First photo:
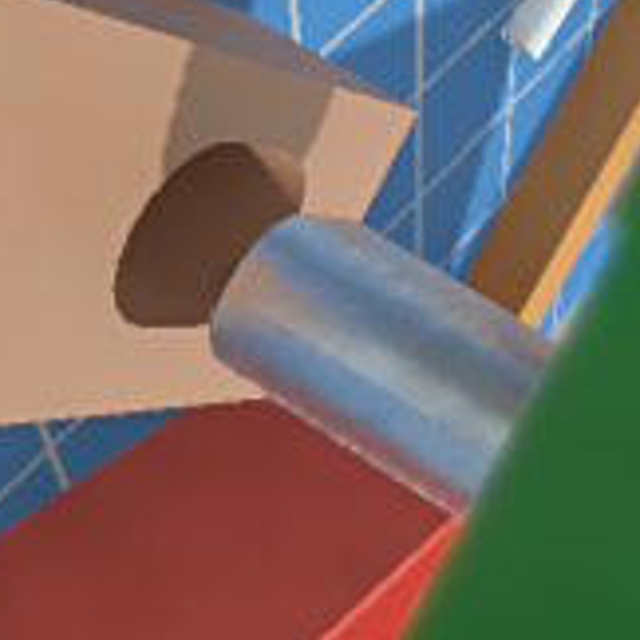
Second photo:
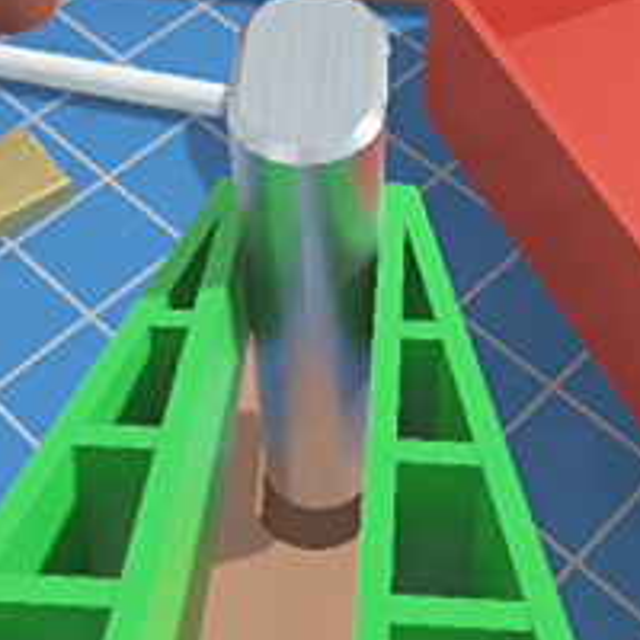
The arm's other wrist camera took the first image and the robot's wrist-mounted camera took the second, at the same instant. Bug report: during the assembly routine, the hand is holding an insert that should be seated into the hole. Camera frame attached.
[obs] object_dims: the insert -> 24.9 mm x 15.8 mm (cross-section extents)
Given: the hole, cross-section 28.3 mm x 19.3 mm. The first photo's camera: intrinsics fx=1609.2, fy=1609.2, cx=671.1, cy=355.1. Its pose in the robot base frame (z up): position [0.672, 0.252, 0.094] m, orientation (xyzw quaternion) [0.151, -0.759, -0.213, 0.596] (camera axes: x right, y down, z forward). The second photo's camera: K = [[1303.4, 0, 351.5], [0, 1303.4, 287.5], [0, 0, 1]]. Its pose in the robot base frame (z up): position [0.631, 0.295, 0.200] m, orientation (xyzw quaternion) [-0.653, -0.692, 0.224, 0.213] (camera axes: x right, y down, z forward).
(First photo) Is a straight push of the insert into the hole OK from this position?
Yes. It's lined up and straight, so slide it straight in.
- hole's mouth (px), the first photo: [216, 237]
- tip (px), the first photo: [283, 284]
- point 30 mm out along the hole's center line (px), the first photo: [478, 401]
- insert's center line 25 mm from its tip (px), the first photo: [504, 422]
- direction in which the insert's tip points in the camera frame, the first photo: [-0.84, -0.50, 0.20]
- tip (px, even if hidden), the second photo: [321, 436]
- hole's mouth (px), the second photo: [318, 464]
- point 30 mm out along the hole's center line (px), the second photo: [314, 358]
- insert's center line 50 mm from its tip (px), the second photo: [314, 225]
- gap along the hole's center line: 7.9 mm
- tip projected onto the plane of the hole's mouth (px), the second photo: [322, 462]
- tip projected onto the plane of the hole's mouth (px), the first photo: [216, 243]
